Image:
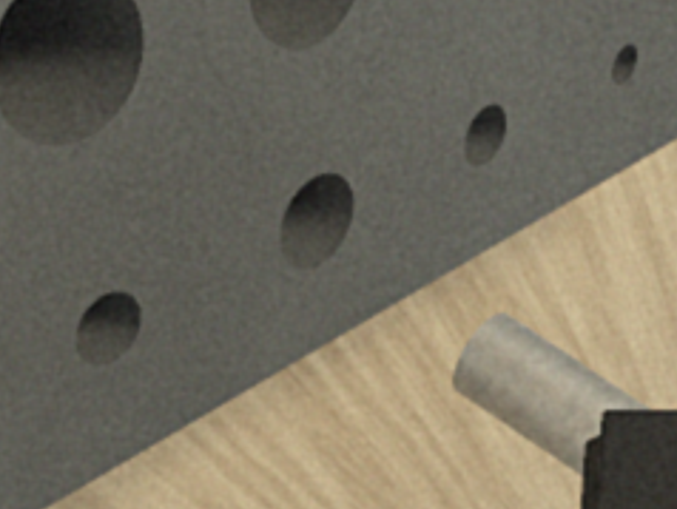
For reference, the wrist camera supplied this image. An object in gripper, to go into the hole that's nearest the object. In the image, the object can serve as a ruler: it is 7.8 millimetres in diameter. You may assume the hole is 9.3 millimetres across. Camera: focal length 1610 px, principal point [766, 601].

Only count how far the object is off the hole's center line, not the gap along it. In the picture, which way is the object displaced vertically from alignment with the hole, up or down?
Down

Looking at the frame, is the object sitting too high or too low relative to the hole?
Too low

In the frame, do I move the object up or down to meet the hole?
up

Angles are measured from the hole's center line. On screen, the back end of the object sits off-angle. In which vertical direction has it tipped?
Down

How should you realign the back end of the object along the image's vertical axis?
Tilt it up

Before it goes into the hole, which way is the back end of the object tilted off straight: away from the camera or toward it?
The back end is tilted 7.8° away from the camera.

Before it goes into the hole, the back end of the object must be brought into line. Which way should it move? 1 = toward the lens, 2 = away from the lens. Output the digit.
1

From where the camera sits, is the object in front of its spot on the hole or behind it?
in front

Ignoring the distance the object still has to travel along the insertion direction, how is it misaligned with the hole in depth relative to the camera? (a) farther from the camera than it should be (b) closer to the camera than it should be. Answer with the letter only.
b
